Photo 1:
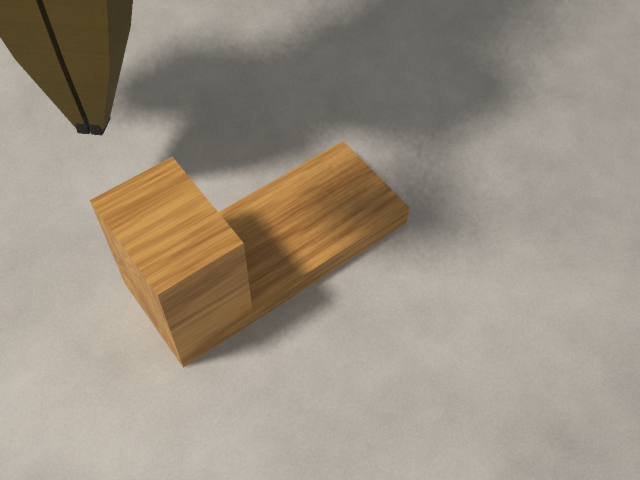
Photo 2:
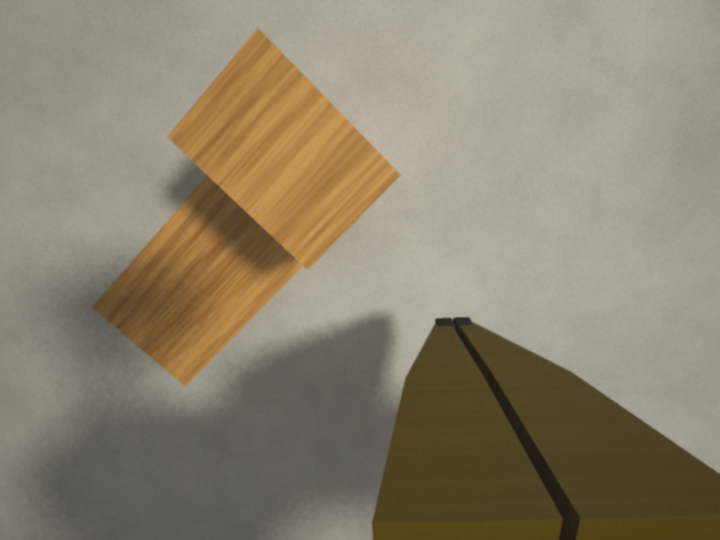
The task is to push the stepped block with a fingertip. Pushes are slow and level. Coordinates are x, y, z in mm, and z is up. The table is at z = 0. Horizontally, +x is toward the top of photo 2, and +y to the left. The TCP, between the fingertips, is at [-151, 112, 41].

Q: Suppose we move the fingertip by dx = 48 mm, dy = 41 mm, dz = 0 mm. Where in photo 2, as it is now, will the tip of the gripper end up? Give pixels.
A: [306, 164]

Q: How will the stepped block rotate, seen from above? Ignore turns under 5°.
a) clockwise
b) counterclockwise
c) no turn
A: b

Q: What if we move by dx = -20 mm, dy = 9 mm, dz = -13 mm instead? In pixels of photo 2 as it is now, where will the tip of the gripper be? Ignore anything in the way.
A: [414, 375]

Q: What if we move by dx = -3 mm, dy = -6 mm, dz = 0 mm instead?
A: [472, 343]

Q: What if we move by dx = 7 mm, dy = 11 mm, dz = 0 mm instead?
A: [416, 311]
